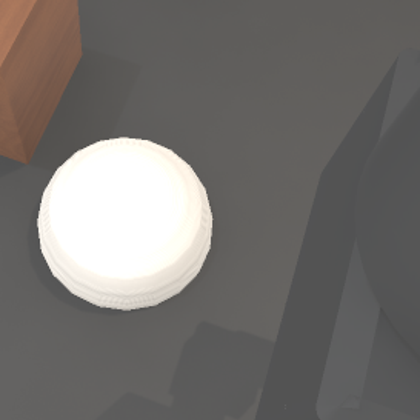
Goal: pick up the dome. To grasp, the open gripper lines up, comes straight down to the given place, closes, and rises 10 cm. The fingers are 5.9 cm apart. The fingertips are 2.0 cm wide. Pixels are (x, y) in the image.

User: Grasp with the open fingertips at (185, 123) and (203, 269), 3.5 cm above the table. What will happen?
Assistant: The fingers miss it, and close on air.
